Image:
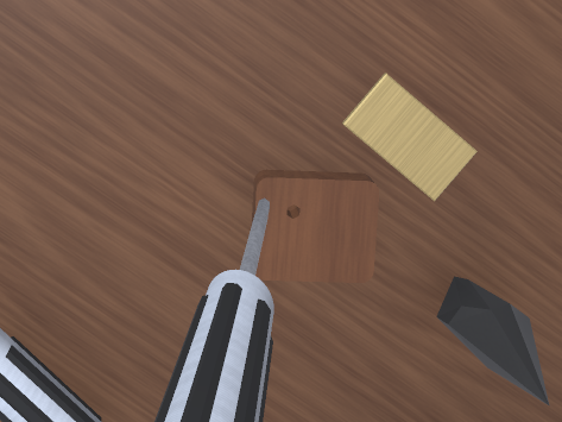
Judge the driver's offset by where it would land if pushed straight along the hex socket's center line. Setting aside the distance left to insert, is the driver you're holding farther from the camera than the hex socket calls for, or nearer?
Nearer

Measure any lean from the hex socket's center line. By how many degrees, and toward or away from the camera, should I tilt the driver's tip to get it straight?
7 degrees, toward the camera.

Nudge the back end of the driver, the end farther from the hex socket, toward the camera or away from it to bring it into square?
Away from it

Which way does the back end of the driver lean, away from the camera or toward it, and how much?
Toward the camera, 7 degrees.

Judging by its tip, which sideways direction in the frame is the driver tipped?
Right

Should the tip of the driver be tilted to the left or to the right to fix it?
The tip should be tilted to the left.

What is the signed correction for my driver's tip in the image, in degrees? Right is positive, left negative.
-14°

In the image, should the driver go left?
No

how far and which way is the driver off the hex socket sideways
9.2 mm left
